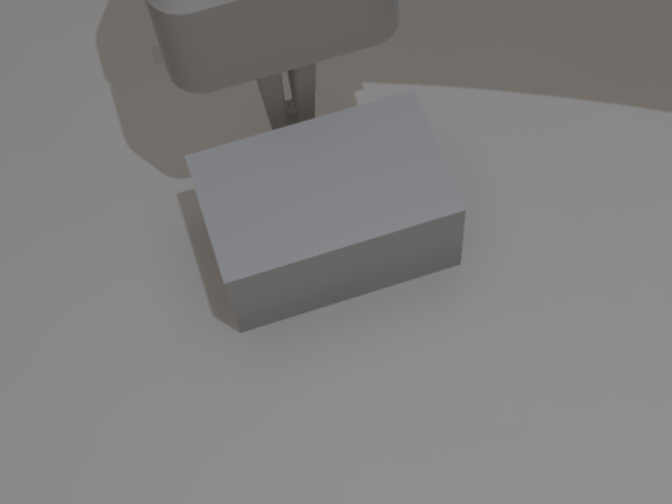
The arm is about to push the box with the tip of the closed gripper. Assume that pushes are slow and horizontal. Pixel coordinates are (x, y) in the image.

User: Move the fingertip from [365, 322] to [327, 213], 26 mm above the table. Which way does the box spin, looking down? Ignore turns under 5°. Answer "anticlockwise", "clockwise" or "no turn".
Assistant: no turn
